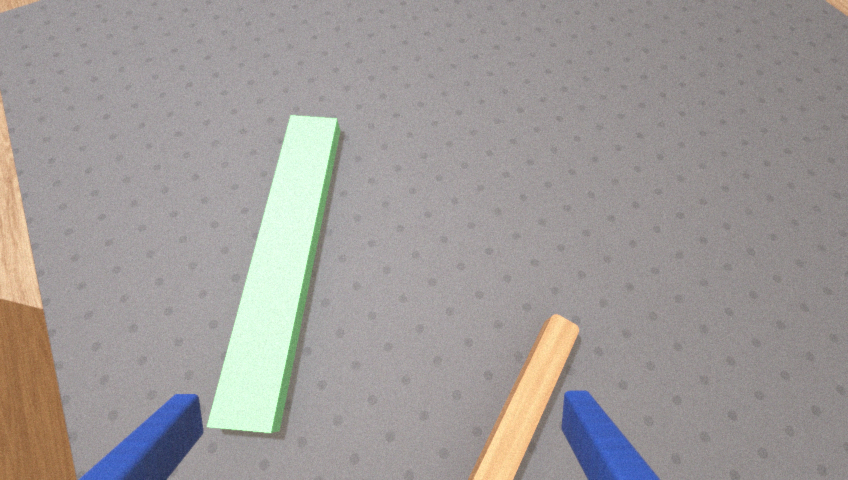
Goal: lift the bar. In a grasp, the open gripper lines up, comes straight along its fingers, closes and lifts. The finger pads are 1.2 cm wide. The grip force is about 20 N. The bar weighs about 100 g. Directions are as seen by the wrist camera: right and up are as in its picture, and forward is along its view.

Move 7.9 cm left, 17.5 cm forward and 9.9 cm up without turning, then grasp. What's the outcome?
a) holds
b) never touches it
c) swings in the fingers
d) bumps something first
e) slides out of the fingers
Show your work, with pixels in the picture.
Open fingertips: (231, 163) and (363, 163)
Their height above the table: 2.3 cm
Way in: clear.
Between the pads: nothing. They close 0.6 cm short of it.
Answer: b

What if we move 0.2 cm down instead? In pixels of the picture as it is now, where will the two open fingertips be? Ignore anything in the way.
(201, 422) and (562, 418)

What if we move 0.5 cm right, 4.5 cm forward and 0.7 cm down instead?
(282, 380) and (532, 378)

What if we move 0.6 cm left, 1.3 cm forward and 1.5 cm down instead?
(204, 448) and (524, 445)

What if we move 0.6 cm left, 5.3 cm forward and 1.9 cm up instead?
(263, 306) and (499, 305)
